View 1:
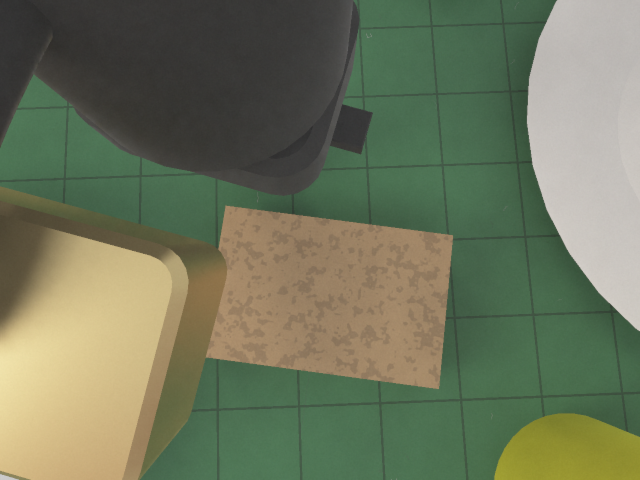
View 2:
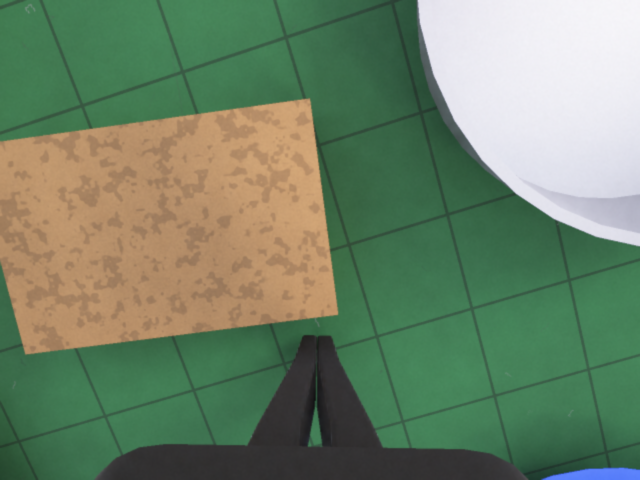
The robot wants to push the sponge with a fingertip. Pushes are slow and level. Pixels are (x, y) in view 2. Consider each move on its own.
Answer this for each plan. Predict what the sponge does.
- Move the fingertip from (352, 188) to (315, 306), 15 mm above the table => It slides, and turns clockwise by about 15° (seen from above).
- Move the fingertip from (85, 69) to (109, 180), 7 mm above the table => It slides, and turns counterclockwise by about 15° (seen from above).
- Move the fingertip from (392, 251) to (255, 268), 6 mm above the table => It slides, and turns clockwise by about 15° (seen from above).
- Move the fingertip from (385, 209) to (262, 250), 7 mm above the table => It slides, and turns clockwise by about 10° (seen from above).
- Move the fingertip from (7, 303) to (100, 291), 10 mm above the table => It slides, and turns counterclockwise by about 5° (seen from above).
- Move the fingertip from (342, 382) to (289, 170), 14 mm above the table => It slides, and turns counterclockwise by about 40° (seen from above).
